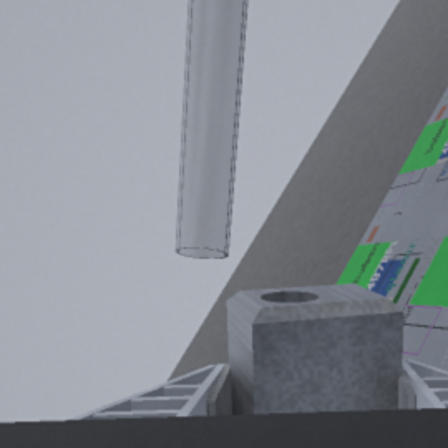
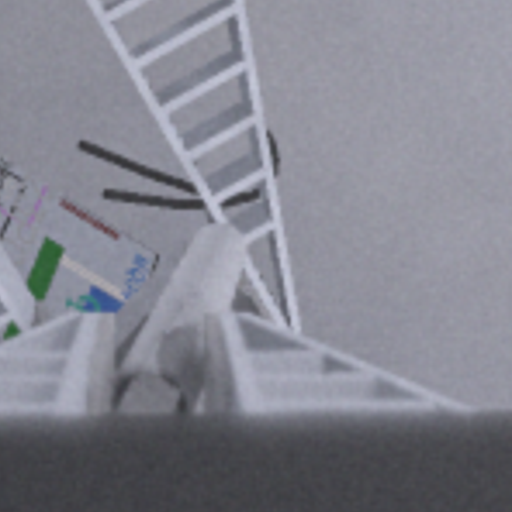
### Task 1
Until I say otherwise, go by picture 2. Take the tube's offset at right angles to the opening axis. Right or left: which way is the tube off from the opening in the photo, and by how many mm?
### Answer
Right, 4.5 mm

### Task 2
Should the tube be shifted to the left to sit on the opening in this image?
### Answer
Yes

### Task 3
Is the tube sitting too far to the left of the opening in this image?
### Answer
No

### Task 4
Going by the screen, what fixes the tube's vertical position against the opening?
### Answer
Bring it lower

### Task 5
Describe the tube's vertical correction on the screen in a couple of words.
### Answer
Move it down

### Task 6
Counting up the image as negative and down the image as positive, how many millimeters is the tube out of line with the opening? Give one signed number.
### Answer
-21.1 mm

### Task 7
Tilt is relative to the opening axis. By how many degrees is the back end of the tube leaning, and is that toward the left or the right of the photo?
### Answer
8°, toward the left.
